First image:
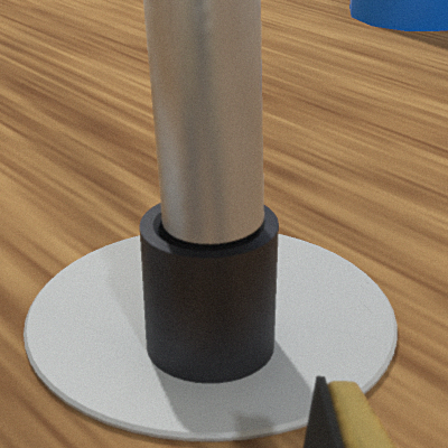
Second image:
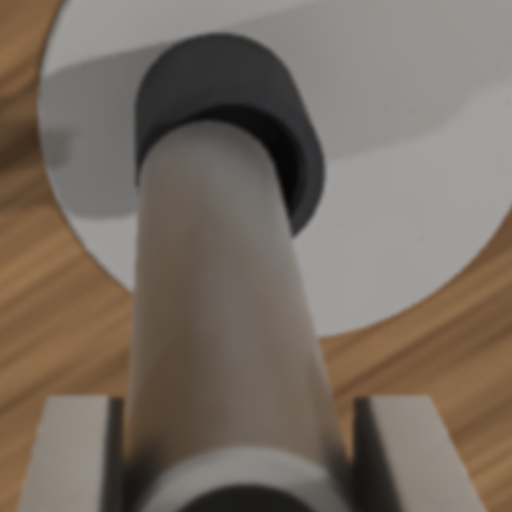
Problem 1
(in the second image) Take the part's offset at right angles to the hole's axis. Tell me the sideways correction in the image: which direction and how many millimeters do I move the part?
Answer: Right, 3.7 mm
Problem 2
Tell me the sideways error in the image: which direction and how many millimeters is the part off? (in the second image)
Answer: Left, 3.7 mm
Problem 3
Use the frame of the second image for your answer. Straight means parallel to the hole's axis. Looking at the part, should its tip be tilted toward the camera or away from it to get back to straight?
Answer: toward
